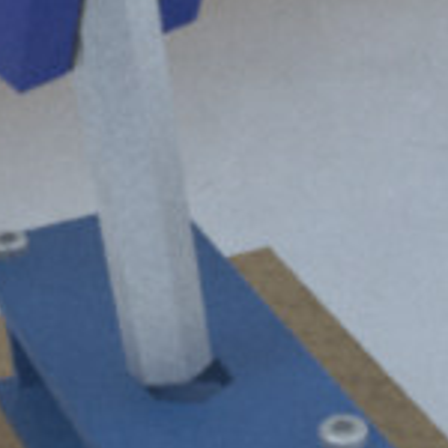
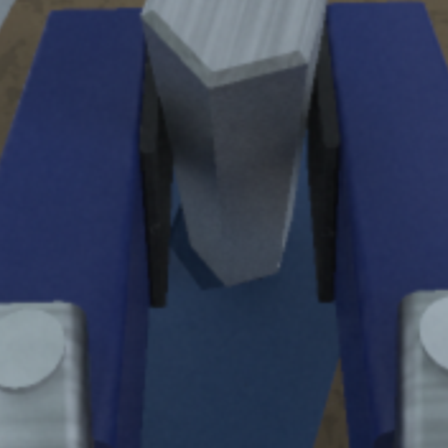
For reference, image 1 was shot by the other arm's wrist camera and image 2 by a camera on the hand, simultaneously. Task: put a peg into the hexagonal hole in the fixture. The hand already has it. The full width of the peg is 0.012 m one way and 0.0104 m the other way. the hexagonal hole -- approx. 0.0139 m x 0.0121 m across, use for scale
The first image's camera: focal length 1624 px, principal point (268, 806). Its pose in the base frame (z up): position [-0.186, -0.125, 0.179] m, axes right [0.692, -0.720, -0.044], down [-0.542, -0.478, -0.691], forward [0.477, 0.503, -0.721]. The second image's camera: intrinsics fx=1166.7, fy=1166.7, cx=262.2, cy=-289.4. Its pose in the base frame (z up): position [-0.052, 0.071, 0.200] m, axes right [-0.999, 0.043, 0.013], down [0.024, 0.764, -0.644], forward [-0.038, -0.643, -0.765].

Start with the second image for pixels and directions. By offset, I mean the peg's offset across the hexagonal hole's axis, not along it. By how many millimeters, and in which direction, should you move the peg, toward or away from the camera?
1 mm away from the camera
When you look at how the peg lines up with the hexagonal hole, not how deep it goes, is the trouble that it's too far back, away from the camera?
No
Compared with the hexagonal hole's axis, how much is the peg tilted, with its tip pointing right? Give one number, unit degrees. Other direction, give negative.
0
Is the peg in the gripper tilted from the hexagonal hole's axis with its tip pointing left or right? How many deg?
0 deg
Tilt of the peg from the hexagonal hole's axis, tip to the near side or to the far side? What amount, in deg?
far side, 6 deg
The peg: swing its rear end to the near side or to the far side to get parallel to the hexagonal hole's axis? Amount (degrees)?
far side, 6 deg
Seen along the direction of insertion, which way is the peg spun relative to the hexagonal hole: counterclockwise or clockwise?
It's spun counterclockwise.
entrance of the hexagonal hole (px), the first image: (186, 379)
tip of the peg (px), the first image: (170, 369)
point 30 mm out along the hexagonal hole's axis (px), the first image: (167, 174)
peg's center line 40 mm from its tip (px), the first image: (120, 75)
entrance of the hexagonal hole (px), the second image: (224, 230)
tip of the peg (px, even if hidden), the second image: (241, 232)
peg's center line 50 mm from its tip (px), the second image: (239, 116)
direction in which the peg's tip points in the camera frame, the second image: [-0.01, 0.56, 0.83]
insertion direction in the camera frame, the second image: [-0.01, 0.64, 0.76]
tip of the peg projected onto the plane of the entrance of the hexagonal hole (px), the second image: (241, 238)
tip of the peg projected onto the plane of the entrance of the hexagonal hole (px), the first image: (171, 382)
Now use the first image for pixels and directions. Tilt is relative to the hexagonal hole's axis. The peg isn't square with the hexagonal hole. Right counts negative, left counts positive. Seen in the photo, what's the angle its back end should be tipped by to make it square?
-4°
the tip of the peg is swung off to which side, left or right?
right
